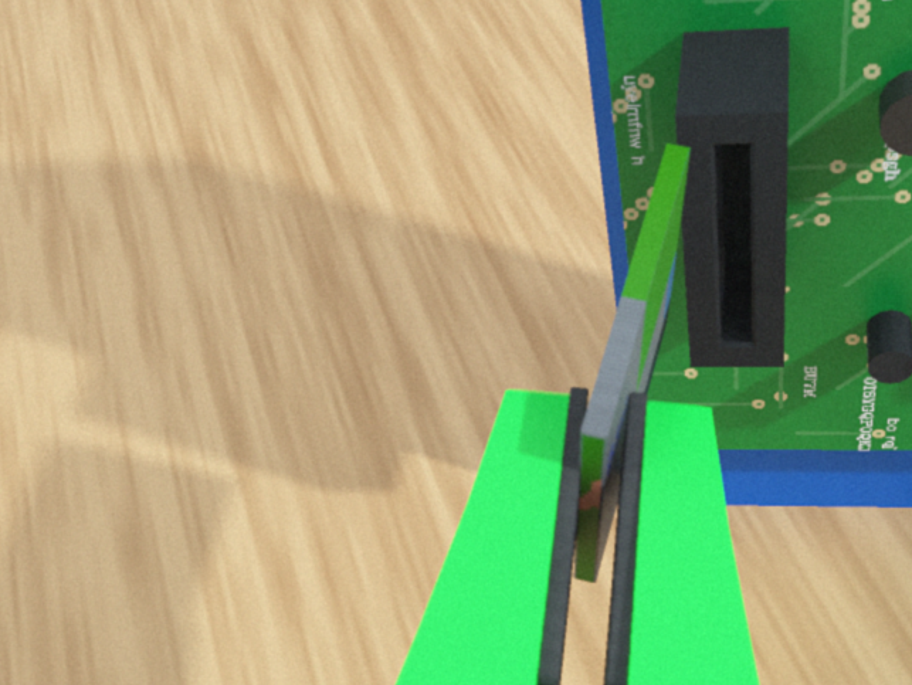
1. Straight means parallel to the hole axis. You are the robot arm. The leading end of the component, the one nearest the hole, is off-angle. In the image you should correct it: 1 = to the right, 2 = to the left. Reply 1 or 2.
2
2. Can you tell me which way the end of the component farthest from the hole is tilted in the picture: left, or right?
Left
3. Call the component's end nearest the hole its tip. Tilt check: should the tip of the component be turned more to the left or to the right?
left
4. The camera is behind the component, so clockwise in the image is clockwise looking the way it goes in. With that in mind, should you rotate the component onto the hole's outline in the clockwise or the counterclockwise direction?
Rotate it in the counterclockwise direction.
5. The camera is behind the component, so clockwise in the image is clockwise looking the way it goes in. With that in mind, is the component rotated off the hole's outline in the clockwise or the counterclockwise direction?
It's rotated off in the clockwise direction.
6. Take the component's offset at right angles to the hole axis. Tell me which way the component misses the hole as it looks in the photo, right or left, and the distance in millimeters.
Left, 6.6 millimeters
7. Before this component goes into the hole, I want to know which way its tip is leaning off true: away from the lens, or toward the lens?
Toward the lens
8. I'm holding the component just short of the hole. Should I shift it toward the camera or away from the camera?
I should shift it away from the camera.
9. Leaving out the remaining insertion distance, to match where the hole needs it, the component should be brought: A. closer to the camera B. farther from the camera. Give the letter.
B
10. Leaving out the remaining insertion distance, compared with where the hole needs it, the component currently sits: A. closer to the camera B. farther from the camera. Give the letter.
A
